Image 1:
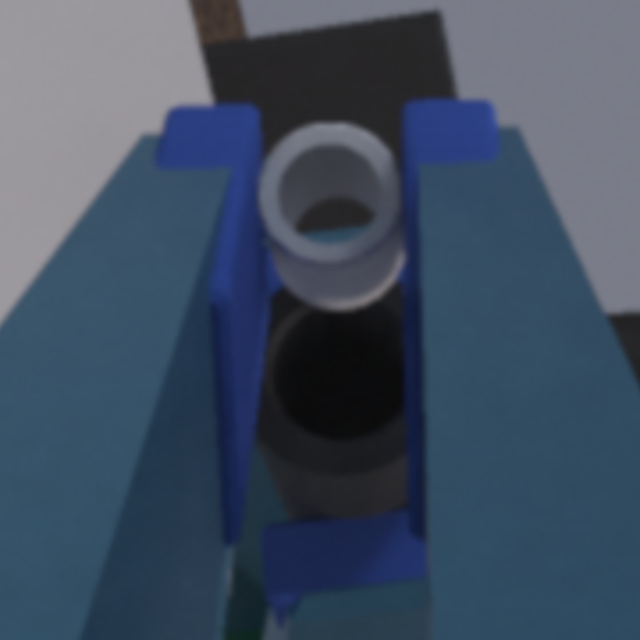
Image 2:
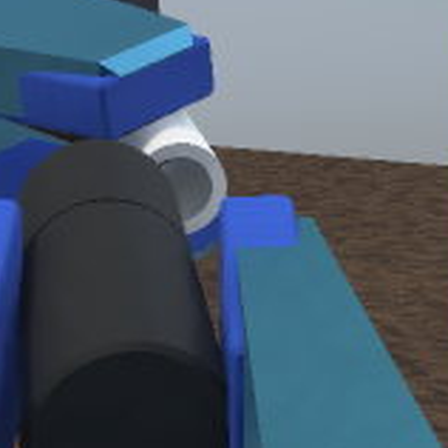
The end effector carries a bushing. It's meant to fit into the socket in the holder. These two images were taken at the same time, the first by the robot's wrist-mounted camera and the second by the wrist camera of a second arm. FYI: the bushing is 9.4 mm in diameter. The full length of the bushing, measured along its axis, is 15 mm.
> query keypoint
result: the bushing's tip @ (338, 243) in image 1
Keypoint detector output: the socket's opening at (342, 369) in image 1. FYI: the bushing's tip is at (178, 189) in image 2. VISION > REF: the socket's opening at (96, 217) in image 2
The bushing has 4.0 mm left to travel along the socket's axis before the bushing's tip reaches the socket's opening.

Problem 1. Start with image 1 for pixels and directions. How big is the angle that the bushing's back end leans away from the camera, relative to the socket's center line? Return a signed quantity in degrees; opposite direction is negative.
-6
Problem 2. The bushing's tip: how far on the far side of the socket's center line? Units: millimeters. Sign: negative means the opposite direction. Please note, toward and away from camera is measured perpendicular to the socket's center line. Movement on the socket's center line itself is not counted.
7.9
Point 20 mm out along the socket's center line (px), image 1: (322, 287)
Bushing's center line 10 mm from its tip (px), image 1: (332, 211)
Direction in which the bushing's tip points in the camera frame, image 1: [-0.03, 0.27, 0.96]
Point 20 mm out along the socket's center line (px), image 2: (85, 148)
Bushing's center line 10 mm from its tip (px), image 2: (158, 155)
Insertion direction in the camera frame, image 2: [0.12, 0.36, -0.93]
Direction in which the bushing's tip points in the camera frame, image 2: [0.22, 0.36, -0.91]
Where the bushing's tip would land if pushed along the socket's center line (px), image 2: (182, 204)
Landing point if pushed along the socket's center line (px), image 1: (342, 260)
